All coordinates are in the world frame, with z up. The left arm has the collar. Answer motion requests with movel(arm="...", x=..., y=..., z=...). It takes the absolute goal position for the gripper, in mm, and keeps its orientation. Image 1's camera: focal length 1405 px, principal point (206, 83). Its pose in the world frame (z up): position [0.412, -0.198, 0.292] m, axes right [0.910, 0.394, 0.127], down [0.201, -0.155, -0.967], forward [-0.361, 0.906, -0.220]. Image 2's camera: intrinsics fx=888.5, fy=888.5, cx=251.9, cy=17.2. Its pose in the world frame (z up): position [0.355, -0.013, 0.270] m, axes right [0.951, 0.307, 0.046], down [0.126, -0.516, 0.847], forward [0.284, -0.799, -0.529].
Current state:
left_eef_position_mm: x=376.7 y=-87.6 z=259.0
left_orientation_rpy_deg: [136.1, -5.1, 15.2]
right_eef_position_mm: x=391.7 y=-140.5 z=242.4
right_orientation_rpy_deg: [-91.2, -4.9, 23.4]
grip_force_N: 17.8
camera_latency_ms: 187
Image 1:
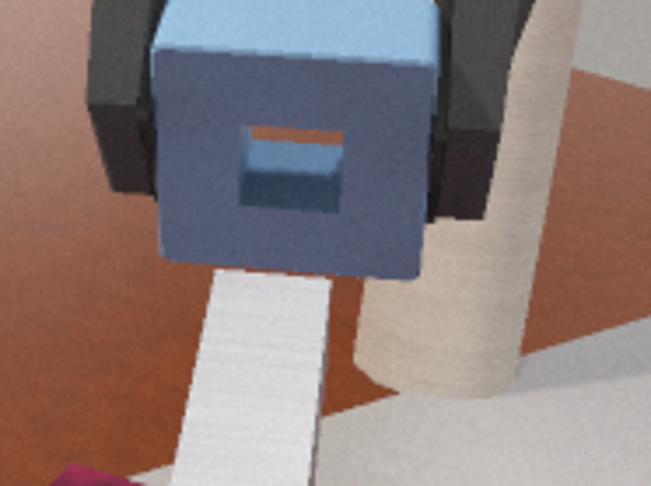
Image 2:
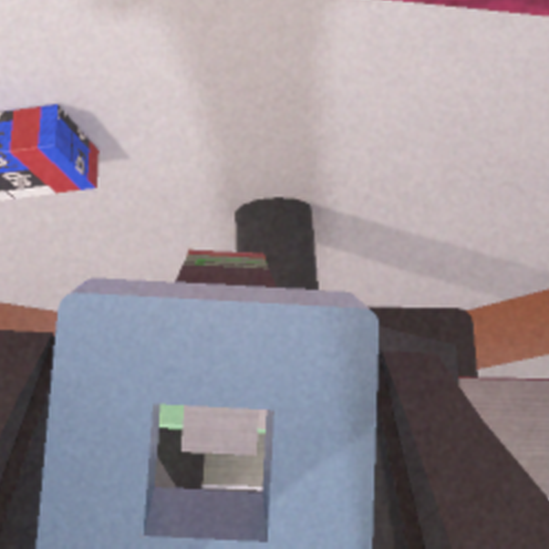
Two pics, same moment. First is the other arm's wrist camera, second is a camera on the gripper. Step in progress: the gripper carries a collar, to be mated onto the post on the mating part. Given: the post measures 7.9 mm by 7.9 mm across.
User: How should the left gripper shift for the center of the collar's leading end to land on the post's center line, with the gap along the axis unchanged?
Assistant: movel(arm="left", x=377.6, y=-88.9, z=262.8)
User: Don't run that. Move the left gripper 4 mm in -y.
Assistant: movel(arm="left", x=376.7, y=-91.6, z=259.0)
